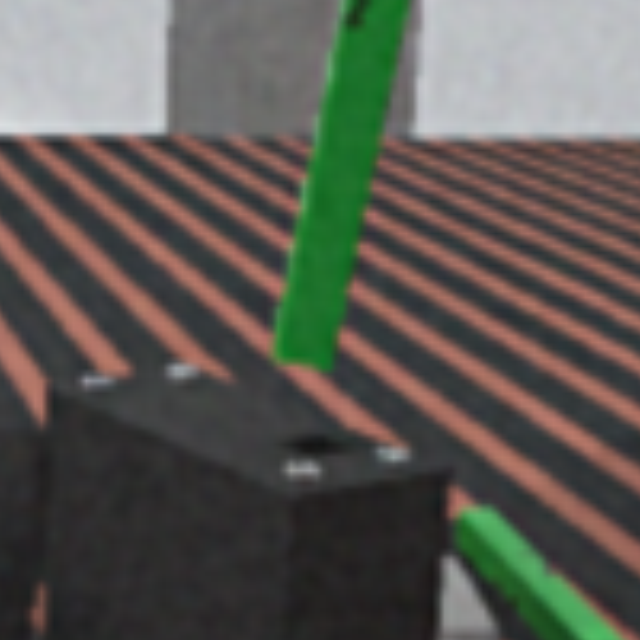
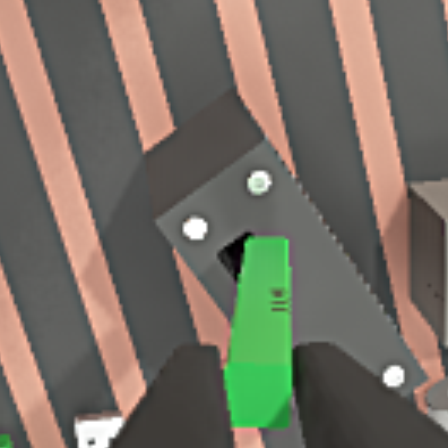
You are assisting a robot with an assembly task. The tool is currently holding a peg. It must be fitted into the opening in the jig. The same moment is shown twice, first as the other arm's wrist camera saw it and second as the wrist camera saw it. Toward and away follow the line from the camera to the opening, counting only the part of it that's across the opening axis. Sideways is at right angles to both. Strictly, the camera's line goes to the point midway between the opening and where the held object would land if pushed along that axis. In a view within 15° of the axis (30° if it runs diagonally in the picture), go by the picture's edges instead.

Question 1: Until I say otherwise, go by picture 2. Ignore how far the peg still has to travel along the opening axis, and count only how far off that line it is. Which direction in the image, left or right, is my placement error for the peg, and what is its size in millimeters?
Right, 3.7 mm
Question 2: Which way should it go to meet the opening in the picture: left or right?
Left
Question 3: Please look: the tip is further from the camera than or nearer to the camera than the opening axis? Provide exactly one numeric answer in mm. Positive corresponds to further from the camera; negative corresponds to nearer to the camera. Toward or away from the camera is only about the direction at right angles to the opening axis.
-2.2
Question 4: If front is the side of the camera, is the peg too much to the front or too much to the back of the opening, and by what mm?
Too much to the front, 2.2 mm.
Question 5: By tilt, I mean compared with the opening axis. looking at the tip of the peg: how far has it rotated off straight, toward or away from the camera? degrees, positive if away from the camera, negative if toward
+8°
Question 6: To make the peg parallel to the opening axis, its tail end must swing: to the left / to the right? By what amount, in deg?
5 degrees right
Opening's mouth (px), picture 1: (316, 445)
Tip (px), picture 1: (302, 356)
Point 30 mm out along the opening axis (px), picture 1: (329, 215)
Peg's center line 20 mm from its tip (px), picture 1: (333, 204)
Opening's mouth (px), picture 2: (244, 258)
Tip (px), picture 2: (266, 259)
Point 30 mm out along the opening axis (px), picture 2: (263, 310)
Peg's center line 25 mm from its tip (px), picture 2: (264, 289)
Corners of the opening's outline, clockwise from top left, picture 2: (215, 253), (249, 229), (272, 262), (238, 286)
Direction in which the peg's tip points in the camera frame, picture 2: [0.10, -0.31, 0.94]
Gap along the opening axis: 12.6 mm
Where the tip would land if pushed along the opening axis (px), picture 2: (258, 240)
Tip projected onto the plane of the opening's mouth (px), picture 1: (297, 452)
